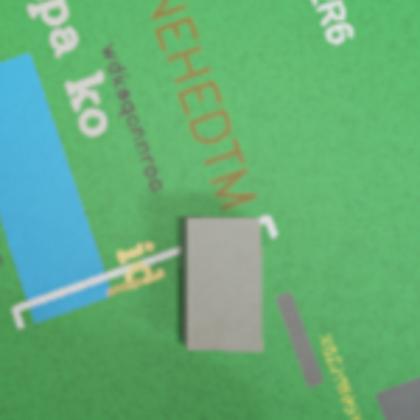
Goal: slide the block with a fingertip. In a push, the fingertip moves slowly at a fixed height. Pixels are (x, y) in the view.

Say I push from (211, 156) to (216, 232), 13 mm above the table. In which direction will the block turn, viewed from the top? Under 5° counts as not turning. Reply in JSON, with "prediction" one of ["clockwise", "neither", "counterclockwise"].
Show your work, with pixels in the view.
In the view, it goes mostly down.
The center of mass is at (219, 280).
The push's line passes through the center of mass.
Pushing down, through the center of mass, slides it with almost no turn.
Answer: {"prediction": "neither"}
